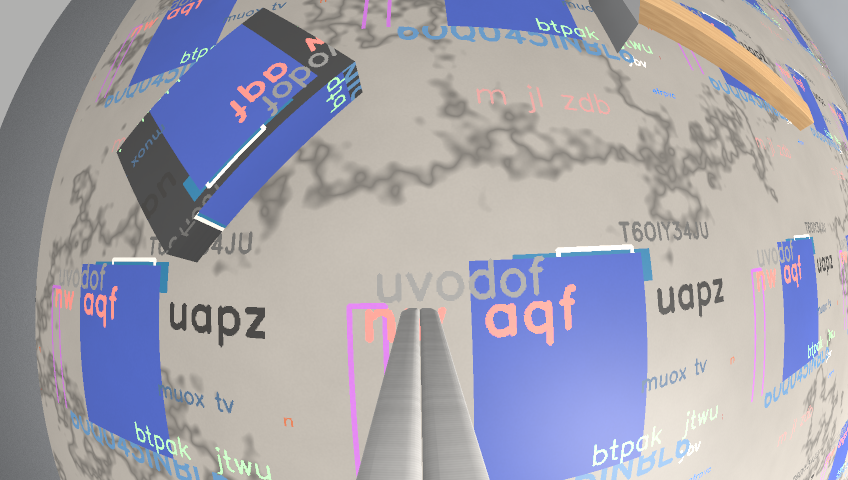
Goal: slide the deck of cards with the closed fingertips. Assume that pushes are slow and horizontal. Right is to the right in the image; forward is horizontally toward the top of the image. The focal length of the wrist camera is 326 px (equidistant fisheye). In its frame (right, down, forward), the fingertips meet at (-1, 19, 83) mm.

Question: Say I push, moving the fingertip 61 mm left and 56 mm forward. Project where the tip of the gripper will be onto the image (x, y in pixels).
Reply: (240, 133)

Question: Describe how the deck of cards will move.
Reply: It slides along with almost no turn.

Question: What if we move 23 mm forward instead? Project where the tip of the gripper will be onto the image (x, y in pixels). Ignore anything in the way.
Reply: (419, 227)
